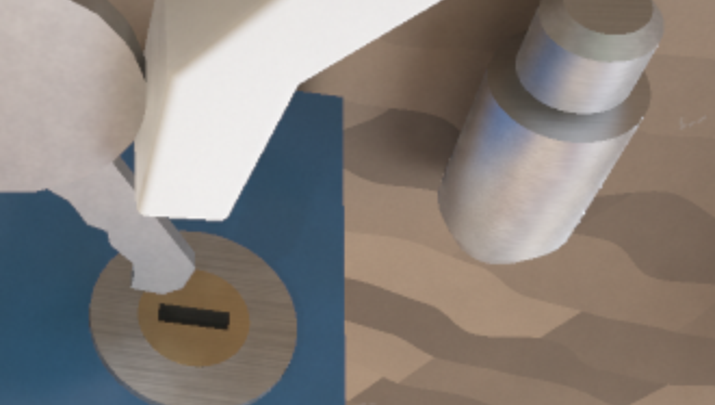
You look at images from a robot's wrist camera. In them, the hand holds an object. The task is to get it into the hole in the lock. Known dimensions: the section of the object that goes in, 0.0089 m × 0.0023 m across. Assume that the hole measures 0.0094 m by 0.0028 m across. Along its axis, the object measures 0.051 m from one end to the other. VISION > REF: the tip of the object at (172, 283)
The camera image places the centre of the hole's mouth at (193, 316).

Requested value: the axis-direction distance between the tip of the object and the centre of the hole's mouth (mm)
9 mm

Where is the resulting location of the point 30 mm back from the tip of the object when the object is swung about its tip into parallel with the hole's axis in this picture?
(218, 122)

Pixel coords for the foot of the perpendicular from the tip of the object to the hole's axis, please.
(206, 278)

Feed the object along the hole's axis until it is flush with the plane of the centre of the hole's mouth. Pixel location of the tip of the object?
(161, 321)

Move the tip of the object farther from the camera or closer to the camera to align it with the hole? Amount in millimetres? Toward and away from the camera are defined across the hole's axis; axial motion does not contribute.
farther, 2 mm

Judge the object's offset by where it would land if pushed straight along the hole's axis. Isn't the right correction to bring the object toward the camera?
No

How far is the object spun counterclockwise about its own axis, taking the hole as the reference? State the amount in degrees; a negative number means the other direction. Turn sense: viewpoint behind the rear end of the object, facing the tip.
+6

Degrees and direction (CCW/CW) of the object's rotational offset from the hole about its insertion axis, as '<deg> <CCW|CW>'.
6 CCW
